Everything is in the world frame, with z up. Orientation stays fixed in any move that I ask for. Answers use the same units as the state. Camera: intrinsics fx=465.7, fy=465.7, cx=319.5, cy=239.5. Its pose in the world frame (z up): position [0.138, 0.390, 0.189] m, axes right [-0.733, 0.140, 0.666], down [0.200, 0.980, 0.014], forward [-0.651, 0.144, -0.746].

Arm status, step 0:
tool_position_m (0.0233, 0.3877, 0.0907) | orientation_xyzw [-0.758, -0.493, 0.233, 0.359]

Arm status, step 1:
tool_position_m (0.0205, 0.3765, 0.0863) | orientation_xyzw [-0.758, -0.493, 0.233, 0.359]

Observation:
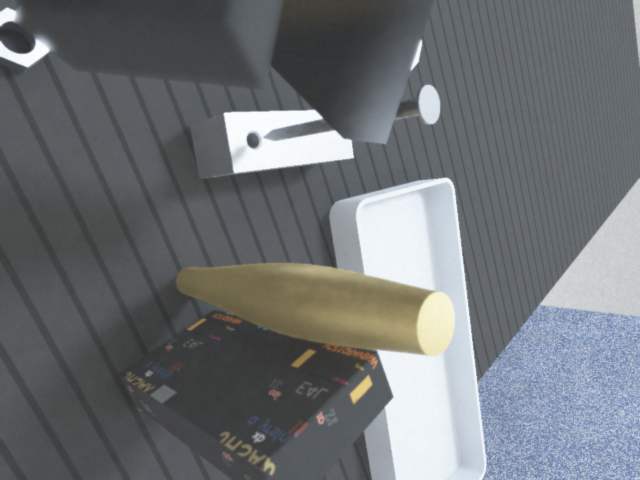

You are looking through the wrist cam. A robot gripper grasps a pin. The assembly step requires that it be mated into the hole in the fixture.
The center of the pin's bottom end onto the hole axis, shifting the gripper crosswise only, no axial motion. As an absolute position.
(0.0202, 0.3766, 0.0863)
